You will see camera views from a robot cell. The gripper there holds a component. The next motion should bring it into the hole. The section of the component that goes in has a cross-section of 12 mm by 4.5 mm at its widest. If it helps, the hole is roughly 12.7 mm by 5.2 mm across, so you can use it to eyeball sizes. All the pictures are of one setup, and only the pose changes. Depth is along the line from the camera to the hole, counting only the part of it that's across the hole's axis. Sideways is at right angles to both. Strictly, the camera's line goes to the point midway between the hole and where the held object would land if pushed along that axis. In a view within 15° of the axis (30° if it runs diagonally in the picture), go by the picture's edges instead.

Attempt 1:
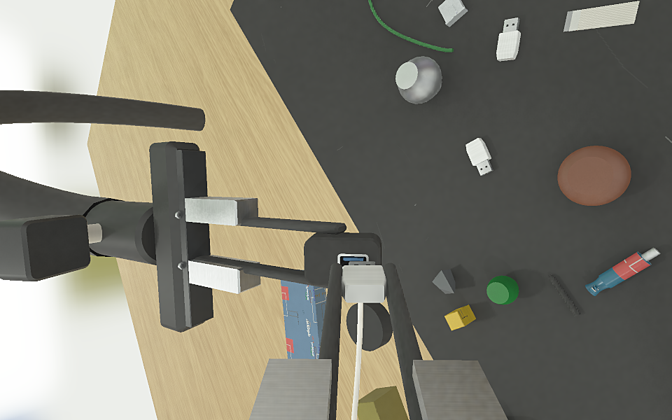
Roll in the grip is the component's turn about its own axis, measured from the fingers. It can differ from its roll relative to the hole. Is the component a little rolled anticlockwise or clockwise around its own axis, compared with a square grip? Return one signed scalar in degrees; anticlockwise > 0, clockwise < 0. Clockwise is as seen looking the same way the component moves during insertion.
0
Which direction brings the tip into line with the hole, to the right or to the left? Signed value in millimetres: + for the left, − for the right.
4.6
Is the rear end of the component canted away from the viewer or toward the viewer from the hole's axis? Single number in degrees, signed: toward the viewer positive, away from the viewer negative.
0

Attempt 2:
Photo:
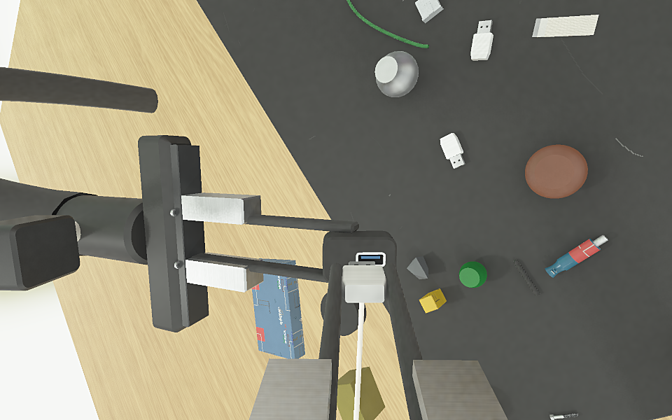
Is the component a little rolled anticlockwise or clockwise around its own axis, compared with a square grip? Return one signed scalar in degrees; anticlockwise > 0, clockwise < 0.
0
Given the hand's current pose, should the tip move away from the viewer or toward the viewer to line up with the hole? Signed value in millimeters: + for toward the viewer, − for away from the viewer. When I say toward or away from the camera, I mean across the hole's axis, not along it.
-2.0
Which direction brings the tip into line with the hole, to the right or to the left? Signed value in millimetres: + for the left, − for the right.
-5.0
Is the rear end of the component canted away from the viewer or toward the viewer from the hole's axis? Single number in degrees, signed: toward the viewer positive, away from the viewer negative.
2

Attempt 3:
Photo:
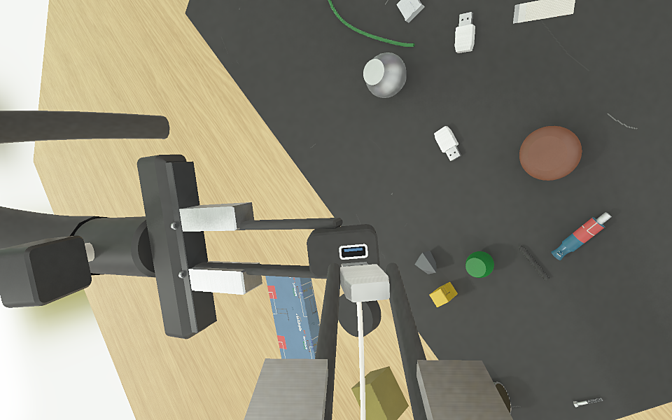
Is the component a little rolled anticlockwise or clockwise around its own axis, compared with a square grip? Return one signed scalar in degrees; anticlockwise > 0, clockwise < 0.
2
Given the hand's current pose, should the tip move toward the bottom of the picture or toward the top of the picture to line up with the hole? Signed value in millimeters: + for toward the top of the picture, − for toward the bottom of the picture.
2.3
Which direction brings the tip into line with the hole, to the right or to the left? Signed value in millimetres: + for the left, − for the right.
0.2
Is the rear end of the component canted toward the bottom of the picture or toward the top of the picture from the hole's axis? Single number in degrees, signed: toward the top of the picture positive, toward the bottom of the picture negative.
2

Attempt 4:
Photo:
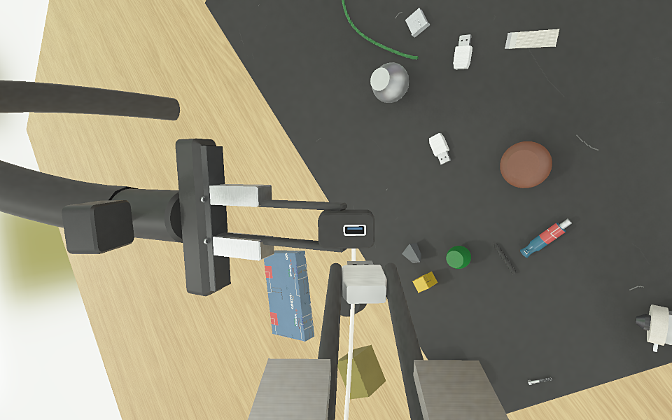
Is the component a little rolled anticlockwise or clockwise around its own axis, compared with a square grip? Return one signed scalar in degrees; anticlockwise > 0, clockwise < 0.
0
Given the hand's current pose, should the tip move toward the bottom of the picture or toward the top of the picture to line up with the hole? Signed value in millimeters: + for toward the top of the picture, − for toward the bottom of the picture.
3.3
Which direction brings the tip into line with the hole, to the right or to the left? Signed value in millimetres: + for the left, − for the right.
0.9
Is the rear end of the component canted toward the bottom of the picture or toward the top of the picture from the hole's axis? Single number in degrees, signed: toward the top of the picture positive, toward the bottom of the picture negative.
-1

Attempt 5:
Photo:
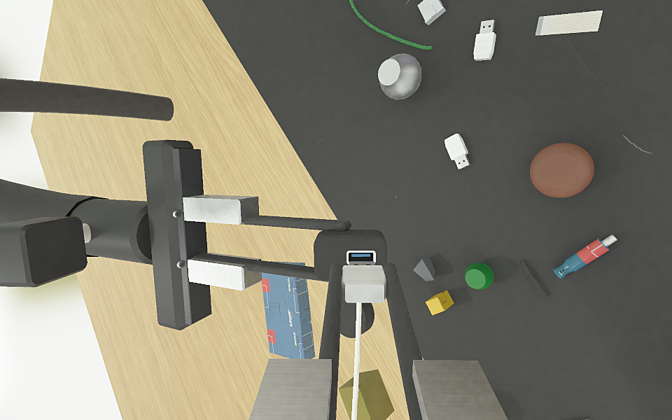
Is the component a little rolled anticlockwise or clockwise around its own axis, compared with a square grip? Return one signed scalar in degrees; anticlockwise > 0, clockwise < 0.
0
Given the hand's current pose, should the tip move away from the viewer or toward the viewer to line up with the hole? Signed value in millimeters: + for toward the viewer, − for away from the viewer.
0.0
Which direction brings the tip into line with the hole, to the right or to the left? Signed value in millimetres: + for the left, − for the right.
0.0
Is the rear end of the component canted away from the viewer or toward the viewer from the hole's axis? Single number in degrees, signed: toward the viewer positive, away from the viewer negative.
0

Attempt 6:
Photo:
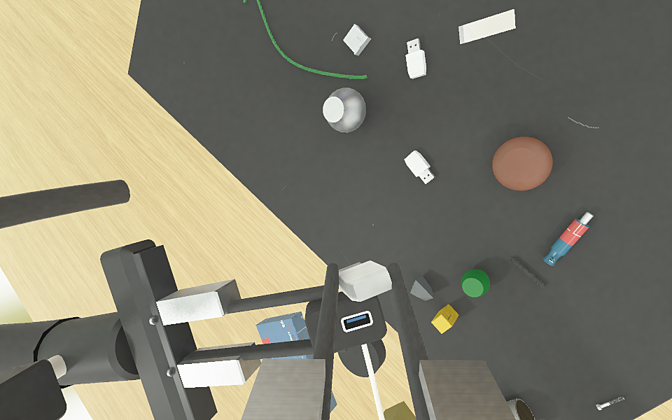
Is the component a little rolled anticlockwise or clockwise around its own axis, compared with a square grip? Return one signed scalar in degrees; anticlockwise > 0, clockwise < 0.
18
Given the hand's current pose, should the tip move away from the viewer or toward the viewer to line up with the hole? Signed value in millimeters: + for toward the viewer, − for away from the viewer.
-25.9
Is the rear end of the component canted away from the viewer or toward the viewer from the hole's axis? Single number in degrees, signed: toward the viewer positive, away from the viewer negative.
1

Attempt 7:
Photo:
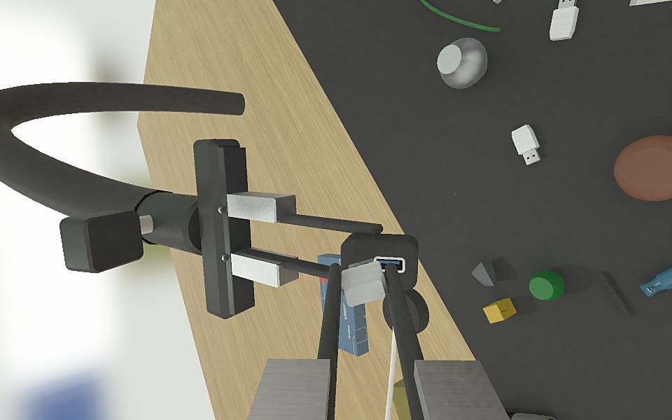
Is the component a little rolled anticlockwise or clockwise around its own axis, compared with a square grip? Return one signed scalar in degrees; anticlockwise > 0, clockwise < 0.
16
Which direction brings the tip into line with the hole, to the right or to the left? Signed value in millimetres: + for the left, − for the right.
-11.5
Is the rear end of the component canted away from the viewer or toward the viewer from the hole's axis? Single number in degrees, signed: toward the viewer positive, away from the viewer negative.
6

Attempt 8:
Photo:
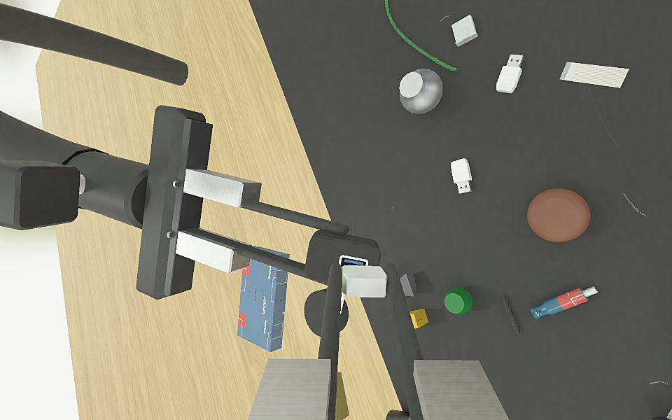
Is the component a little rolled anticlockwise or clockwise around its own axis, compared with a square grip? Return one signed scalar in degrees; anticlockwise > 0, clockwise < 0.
-2
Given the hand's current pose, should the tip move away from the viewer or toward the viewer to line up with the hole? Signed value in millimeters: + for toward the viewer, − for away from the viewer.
-1.5
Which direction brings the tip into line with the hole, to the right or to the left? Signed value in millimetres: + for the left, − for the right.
3.2
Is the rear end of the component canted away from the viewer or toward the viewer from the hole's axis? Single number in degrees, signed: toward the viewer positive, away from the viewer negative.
7
